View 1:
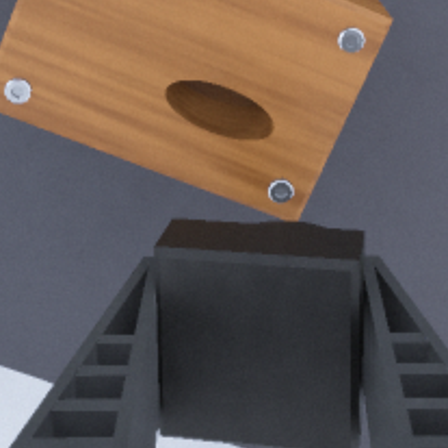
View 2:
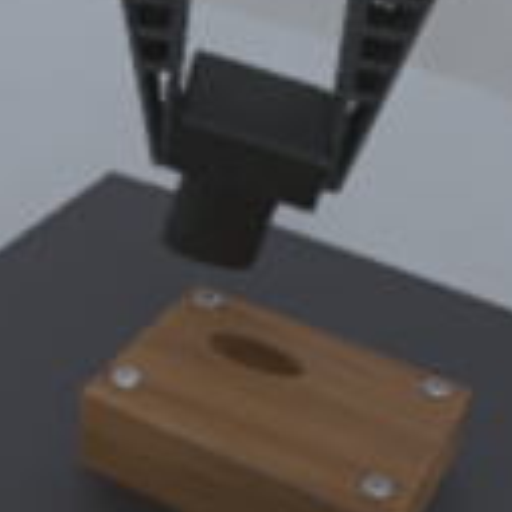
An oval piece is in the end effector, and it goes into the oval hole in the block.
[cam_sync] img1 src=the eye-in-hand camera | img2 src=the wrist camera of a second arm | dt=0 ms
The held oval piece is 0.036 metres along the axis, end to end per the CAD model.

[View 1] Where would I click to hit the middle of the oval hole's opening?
[220, 110]

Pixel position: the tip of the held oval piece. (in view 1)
[292, 240]

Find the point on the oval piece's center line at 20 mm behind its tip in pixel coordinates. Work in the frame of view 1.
[273, 297]

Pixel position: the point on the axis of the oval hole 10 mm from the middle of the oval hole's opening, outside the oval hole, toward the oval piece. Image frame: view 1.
[220, 133]

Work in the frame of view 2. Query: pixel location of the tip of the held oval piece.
[205, 255]

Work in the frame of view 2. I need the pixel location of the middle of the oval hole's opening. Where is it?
[255, 354]

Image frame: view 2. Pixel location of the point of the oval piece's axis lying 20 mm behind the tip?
[235, 172]

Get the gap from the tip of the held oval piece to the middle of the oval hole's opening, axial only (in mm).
6.8

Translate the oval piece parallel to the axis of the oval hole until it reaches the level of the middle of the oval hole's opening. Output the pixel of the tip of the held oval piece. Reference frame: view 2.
[203, 284]

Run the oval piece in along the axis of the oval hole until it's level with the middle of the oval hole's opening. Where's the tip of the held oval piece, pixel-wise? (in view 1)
[288, 221]

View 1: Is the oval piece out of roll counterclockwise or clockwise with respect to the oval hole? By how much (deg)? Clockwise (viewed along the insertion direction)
24 degrees counterclockwise

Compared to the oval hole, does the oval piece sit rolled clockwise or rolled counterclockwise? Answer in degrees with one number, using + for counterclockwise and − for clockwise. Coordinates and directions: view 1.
24

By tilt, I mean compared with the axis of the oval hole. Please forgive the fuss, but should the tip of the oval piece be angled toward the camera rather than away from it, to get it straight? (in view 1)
Yes

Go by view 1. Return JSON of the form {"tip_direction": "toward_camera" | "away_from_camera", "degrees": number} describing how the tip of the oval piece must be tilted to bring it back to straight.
{"tip_direction": "toward_camera", "degrees": 6}

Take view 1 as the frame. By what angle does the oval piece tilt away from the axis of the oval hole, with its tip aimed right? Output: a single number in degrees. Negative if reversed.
12

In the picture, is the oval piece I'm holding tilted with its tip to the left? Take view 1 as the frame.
No

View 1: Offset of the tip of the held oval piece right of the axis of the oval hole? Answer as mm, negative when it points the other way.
9.3

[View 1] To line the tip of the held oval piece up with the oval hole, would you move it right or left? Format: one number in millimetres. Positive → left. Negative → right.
9.3

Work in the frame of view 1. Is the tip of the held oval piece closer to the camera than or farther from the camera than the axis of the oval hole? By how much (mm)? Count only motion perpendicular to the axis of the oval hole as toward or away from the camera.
21.6 mm farther

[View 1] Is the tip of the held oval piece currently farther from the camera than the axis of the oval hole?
yes
